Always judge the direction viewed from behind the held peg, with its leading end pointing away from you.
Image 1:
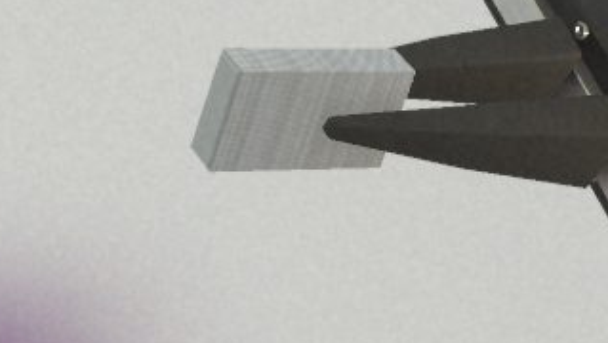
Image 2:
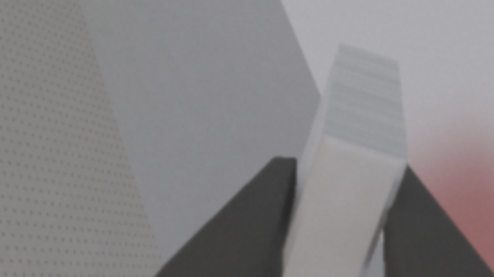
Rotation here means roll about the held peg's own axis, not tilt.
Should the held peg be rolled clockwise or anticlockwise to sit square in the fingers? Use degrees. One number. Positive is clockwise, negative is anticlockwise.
-16
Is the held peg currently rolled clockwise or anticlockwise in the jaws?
Clockwise
